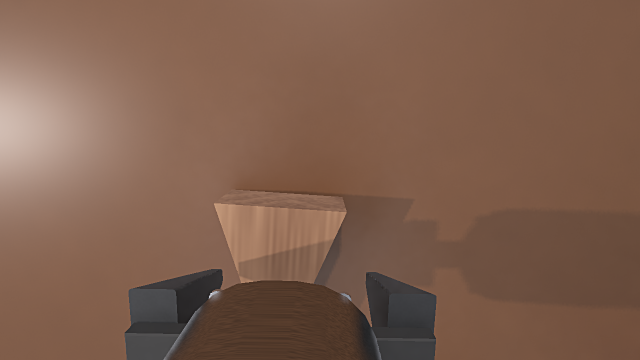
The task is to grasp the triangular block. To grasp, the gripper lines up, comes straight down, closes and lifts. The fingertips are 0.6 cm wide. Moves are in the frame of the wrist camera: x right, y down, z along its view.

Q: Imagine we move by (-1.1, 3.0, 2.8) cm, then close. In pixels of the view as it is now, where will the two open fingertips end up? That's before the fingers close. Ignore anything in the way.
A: (217, 318) and (338, 320)

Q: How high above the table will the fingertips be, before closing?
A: 1.6 cm

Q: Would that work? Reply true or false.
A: true

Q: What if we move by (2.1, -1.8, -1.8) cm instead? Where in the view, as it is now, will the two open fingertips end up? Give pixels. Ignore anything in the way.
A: (264, 242) and (428, 245)
